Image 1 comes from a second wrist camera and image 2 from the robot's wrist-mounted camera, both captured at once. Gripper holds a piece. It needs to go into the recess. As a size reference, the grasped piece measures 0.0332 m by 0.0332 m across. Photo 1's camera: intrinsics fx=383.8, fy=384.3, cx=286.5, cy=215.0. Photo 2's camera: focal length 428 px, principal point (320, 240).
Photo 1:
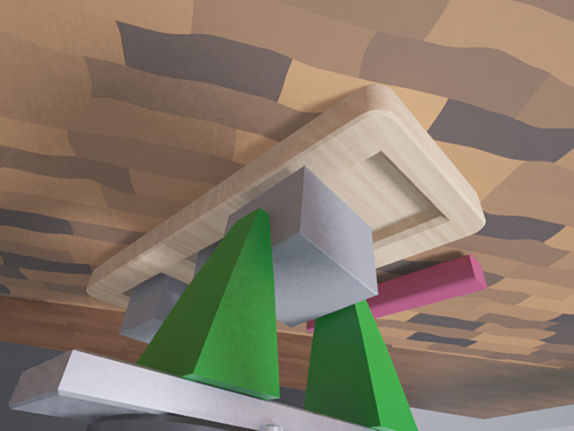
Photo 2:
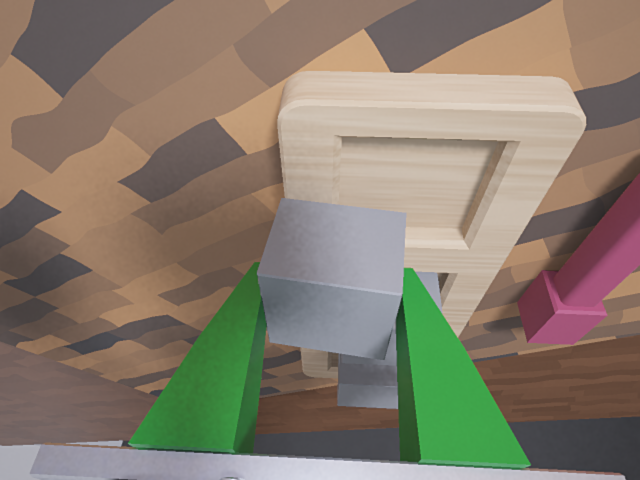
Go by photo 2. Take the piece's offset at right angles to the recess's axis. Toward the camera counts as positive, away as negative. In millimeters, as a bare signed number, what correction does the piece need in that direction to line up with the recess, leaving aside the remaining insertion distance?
9.1

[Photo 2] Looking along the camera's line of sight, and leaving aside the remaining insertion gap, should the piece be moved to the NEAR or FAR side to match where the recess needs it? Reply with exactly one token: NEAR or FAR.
NEAR

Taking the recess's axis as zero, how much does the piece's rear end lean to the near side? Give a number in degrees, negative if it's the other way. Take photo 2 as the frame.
5

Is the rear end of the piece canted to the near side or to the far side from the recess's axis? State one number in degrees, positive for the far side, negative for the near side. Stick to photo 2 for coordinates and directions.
-5

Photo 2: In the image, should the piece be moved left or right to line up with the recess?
Right

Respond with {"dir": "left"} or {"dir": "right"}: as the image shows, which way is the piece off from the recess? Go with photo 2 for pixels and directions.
{"dir": "left"}

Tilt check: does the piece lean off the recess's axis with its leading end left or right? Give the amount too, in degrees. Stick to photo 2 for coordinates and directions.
right, 6°
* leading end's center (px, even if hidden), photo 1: (299, 221)
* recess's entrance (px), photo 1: (360, 215)
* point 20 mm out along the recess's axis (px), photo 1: (365, 265)
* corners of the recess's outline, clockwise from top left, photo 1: (279, 211), (379, 157), (442, 220), (348, 257)
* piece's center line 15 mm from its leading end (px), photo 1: (296, 256)
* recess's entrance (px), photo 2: (411, 200)
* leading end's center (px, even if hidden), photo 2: (340, 244)
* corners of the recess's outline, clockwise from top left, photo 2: (341, 142), (509, 147), (464, 245), (337, 241)
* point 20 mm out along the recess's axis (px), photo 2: (417, 259)
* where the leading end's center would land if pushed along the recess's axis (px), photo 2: (341, 223)
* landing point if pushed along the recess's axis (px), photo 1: (300, 202)

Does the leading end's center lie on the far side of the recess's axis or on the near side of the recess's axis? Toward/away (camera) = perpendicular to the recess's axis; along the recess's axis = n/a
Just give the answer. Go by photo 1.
near side

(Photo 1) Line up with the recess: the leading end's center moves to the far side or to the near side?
far side
